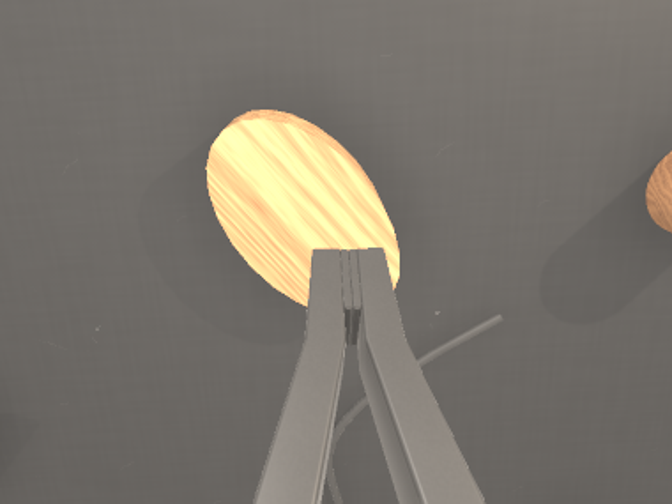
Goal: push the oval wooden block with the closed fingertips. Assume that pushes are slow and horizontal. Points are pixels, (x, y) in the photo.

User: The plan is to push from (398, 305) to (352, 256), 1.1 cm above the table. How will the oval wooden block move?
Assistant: It slides along with almost no turn.
